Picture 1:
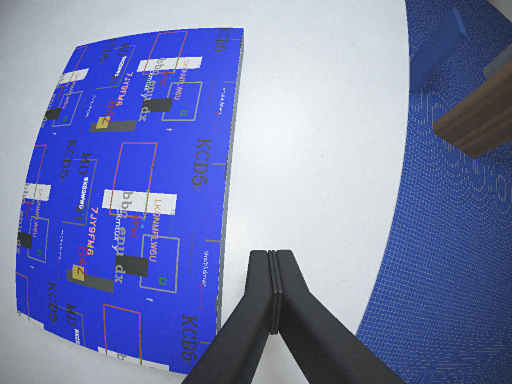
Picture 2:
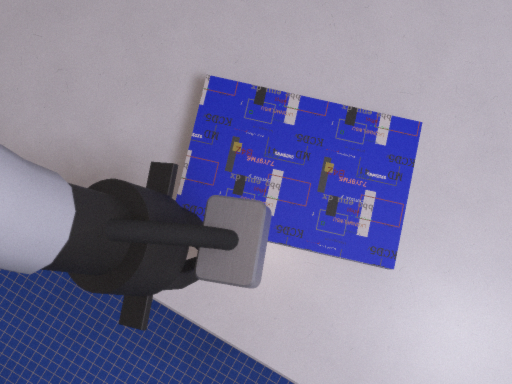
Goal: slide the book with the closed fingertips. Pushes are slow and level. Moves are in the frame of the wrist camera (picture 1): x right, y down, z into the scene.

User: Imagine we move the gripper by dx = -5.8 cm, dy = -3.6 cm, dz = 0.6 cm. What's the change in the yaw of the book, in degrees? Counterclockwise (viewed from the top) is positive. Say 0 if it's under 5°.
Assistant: 0
